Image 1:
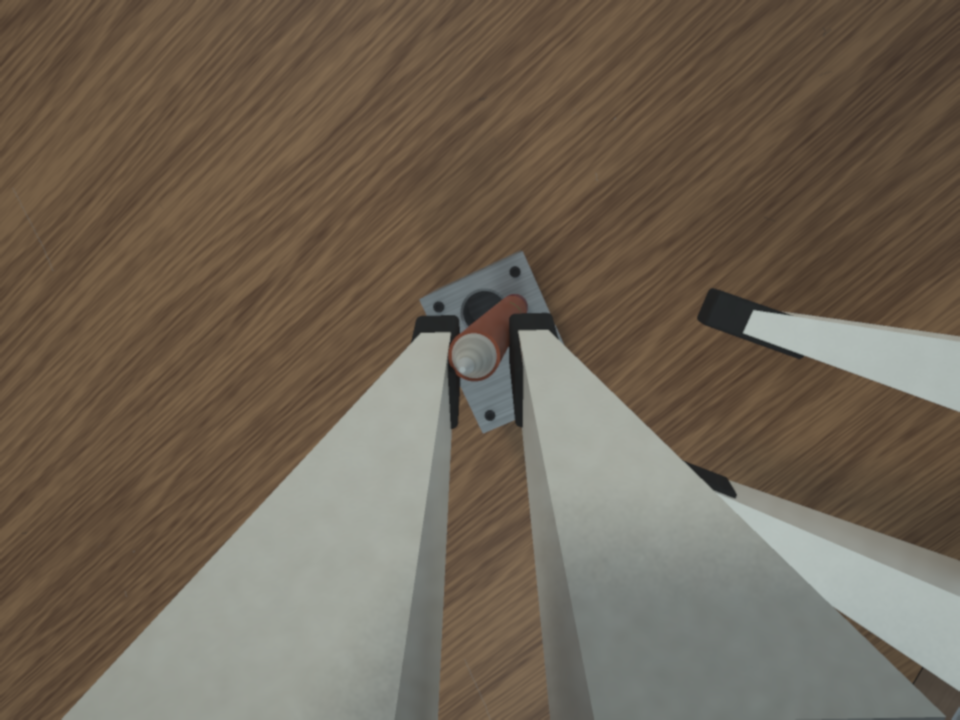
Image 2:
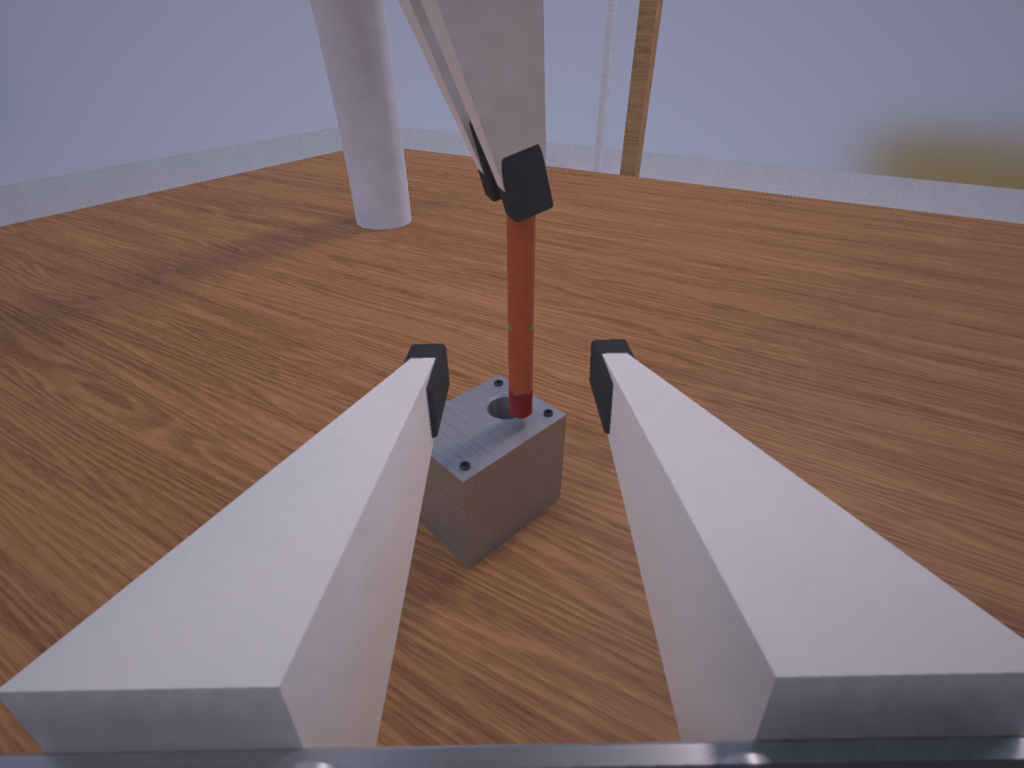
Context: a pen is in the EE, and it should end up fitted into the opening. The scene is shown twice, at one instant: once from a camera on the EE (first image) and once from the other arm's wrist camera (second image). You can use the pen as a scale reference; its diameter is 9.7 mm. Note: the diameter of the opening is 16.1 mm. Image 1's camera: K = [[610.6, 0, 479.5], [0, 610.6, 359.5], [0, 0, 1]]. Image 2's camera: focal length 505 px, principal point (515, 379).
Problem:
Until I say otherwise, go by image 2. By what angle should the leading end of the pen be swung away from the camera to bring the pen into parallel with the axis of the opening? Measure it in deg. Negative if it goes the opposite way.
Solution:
4

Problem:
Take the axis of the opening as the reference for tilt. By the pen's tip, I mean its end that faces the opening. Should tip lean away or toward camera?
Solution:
away

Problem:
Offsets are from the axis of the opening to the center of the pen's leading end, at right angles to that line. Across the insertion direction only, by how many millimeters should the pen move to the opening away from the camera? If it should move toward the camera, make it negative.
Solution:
+9.5 mm

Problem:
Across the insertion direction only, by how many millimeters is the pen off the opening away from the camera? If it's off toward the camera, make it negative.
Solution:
-9.5 mm

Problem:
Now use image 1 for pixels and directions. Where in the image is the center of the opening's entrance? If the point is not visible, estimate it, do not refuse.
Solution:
(484, 313)

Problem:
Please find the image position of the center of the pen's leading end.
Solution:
(514, 307)

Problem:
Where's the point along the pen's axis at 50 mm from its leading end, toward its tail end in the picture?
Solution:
(502, 321)

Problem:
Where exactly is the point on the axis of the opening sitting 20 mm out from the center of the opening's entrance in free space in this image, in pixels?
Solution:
(482, 319)

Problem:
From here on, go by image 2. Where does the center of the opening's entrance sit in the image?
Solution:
(506, 406)

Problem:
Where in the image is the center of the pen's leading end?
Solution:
(520, 413)

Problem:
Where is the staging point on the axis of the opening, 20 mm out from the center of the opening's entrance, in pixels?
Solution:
(505, 367)

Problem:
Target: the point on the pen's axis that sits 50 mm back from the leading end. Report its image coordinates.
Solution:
(520, 297)

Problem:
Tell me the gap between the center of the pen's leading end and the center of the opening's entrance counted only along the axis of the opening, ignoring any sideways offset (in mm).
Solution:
3.6 mm

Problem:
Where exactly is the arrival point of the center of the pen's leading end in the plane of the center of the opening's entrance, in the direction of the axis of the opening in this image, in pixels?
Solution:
(520, 420)

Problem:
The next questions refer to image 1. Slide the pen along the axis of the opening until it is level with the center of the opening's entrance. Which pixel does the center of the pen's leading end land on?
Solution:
(514, 306)

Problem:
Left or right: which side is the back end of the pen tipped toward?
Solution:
Left

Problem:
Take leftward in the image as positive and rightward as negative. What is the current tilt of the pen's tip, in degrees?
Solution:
-4°

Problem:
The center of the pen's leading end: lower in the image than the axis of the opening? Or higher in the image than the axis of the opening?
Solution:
Higher

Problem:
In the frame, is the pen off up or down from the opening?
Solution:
up

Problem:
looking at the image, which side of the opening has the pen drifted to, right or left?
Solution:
right

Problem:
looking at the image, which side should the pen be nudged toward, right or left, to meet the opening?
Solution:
left

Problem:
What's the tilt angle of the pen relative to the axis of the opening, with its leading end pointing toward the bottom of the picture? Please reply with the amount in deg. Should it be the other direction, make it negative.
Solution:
1

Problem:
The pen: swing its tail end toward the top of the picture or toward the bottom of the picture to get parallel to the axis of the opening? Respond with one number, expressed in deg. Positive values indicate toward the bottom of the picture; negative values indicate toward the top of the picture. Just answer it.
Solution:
1
